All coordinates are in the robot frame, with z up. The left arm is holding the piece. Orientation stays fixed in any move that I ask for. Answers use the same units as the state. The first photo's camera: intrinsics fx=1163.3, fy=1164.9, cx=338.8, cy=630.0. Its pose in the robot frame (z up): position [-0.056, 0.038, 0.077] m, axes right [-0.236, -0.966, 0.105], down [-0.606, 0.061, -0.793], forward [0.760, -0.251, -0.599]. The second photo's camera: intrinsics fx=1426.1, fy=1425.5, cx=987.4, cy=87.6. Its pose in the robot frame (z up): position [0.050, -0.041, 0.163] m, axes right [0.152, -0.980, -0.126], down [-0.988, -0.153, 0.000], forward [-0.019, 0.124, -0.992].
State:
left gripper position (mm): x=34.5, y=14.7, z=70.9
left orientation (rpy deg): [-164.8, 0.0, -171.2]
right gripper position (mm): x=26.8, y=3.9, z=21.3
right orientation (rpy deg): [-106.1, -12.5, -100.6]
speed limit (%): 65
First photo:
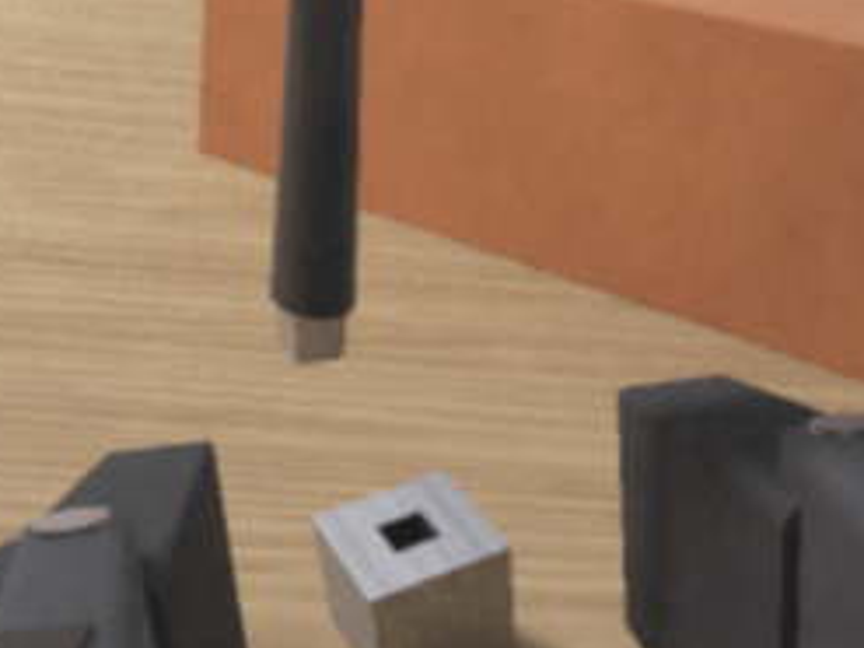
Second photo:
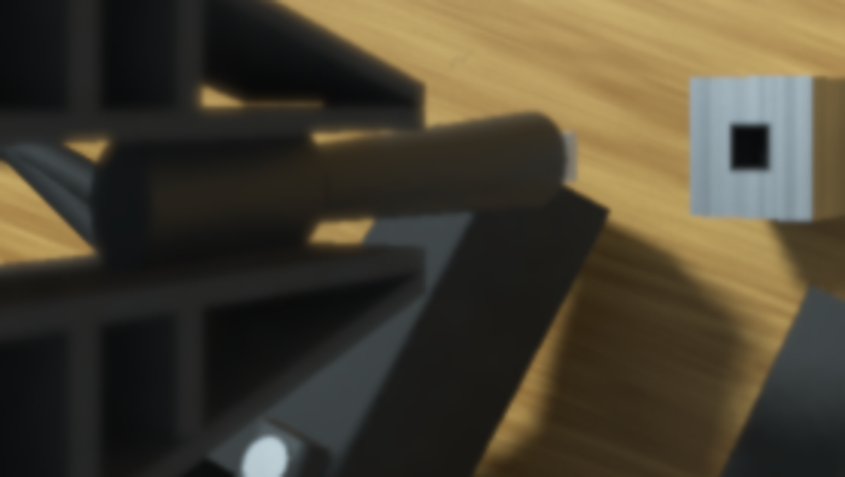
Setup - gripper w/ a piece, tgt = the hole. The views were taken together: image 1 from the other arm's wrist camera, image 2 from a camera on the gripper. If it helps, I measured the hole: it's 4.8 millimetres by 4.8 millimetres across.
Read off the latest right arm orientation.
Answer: [-106.1, -12.5, -100.6]
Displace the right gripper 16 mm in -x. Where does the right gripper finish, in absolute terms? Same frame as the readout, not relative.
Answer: x=10.8, y=3.9, z=21.3
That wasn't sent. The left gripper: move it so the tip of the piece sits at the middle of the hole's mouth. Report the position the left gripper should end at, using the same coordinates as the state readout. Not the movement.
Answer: x=36.5, y=2.3, z=50.9
